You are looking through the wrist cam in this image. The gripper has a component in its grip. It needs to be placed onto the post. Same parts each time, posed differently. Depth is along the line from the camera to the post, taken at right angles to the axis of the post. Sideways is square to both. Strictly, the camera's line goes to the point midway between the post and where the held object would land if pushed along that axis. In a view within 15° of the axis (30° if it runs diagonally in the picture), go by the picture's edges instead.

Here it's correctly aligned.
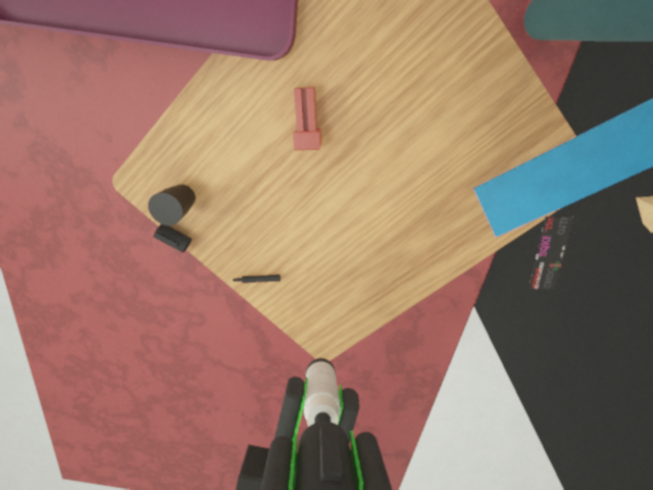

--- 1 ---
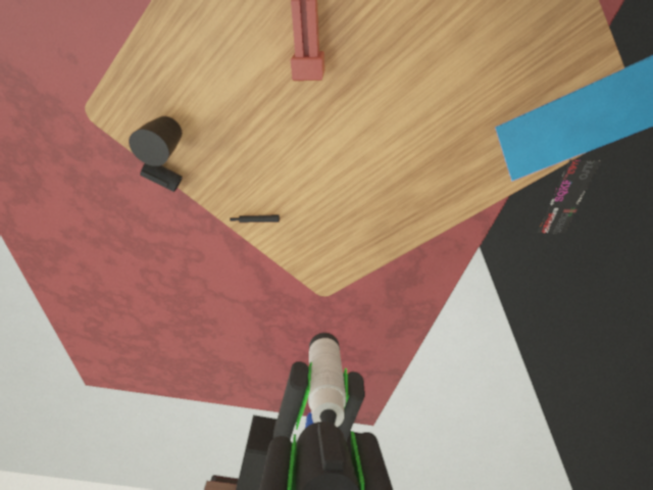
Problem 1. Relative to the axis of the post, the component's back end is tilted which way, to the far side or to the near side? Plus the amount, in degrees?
19 deg to the near side
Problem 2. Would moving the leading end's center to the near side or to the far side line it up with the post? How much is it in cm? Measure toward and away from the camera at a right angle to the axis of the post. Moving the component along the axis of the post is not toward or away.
0.01 cm to the far side
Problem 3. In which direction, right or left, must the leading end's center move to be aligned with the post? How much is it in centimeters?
0.29 cm right
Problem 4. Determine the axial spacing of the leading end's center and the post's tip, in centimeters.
0.88

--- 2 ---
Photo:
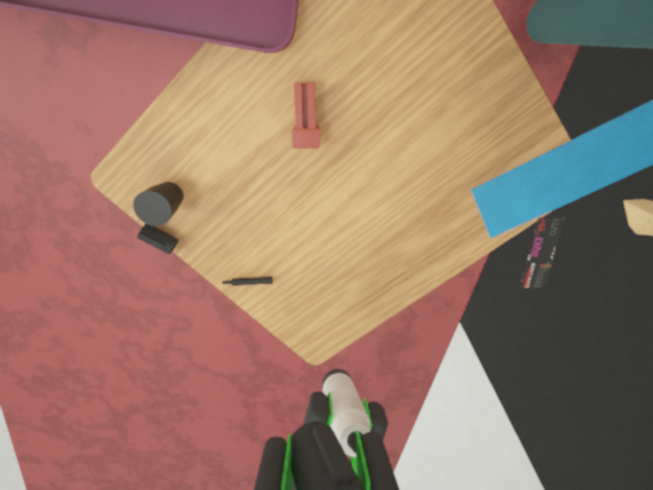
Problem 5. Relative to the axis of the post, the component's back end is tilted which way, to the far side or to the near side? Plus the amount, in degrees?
3 deg to the far side
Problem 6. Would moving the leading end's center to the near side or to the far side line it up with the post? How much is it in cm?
0.63 cm to the far side
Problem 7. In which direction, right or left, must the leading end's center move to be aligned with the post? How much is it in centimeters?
1.47 cm right
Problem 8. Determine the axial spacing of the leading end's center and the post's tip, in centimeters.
0.14

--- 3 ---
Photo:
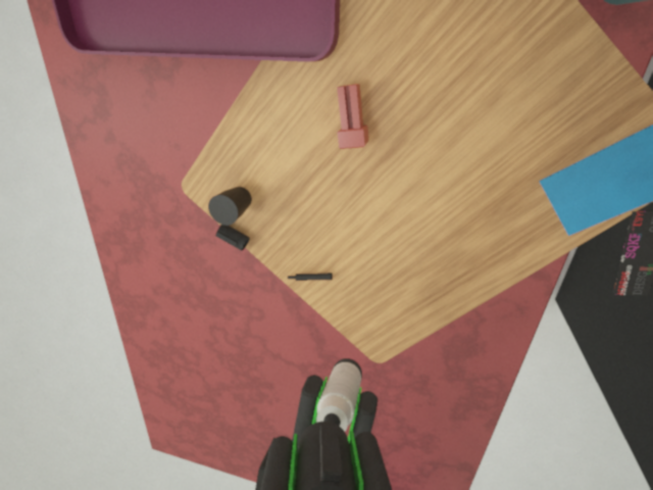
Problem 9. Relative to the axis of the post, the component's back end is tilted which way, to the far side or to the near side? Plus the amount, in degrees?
4 deg to the near side
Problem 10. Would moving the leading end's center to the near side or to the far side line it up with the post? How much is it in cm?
0.07 cm to the near side
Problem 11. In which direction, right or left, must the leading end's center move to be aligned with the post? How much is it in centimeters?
0.02 cm right
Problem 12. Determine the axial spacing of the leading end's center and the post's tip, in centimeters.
0.93

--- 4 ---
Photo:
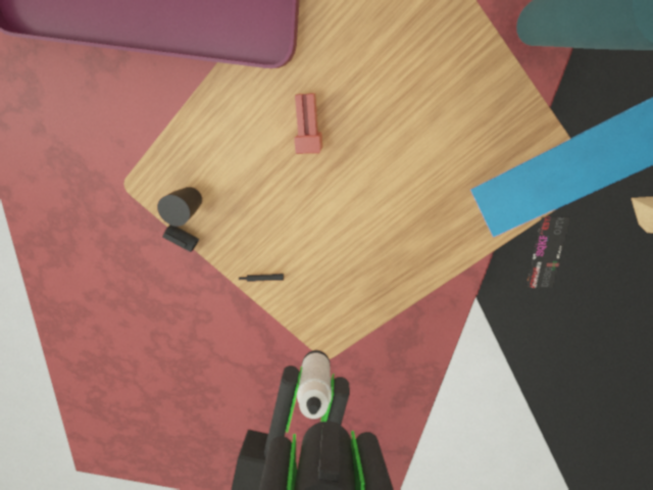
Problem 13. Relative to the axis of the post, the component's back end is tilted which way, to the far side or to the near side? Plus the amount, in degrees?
0 deg
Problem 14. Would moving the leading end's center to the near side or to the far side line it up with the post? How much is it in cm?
0.08 cm to the near side
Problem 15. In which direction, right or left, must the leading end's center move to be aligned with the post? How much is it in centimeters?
0.51 cm left
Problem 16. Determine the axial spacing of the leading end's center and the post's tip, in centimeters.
2.29

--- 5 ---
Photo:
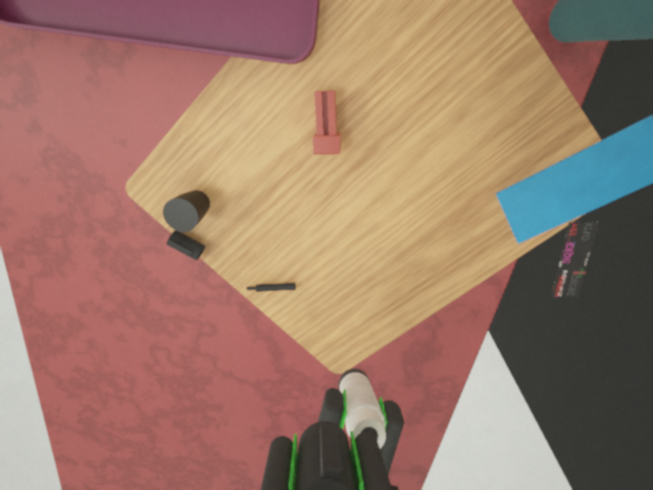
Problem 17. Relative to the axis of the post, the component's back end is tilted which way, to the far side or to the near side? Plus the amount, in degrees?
0 deg
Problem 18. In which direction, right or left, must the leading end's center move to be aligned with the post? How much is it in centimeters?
1.55 cm right
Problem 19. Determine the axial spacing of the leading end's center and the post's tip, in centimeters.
0.02

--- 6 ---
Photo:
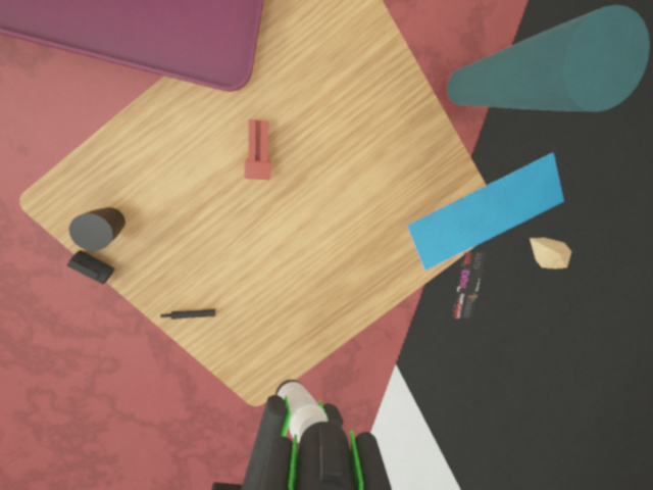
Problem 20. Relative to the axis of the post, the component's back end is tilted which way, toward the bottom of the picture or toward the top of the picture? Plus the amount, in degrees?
8 deg down
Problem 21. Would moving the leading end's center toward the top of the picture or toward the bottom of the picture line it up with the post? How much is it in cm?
0.03 cm down
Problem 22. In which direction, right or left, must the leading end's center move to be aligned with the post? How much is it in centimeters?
0.00 cm
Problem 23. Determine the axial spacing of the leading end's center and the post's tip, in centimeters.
0.70

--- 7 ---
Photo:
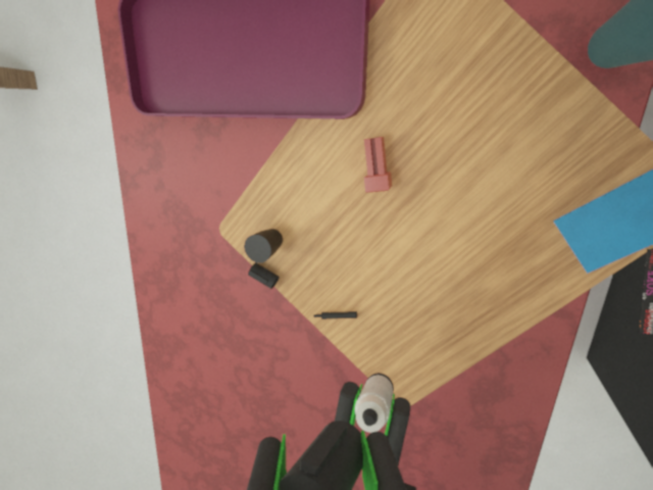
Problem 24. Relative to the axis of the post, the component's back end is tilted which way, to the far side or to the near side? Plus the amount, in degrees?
10 deg to the far side
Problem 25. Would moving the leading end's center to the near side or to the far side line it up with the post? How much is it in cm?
0.31 cm to the near side
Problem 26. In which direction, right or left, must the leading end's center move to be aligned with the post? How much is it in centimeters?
0.51 cm right
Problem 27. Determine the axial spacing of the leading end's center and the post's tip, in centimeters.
2.28
